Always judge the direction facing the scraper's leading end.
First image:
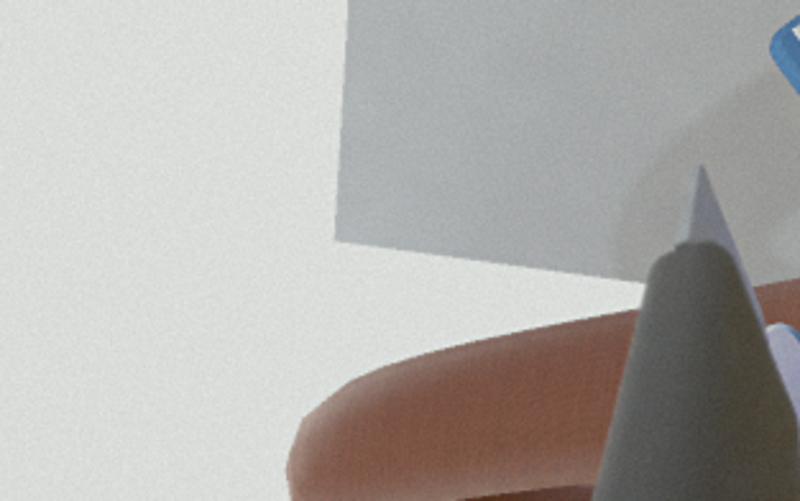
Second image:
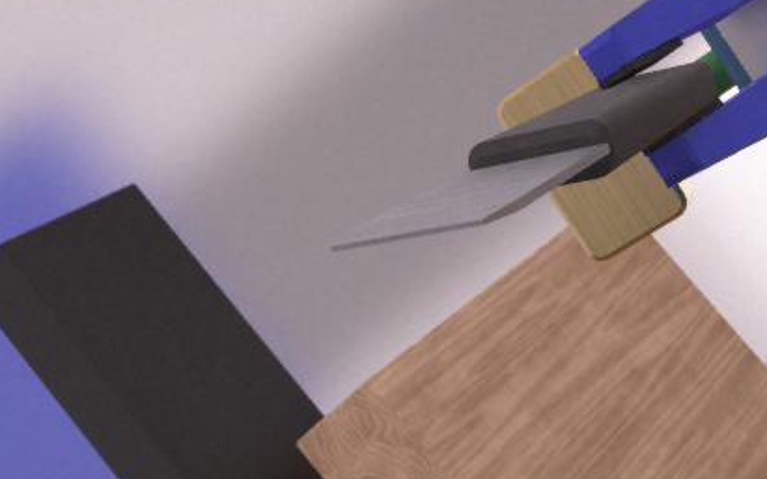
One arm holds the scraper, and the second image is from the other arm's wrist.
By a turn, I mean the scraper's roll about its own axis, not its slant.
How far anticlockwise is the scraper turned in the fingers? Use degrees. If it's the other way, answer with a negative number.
-21
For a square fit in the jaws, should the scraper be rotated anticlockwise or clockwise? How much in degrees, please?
Anticlockwise, 21°
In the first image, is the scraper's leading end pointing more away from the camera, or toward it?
Away
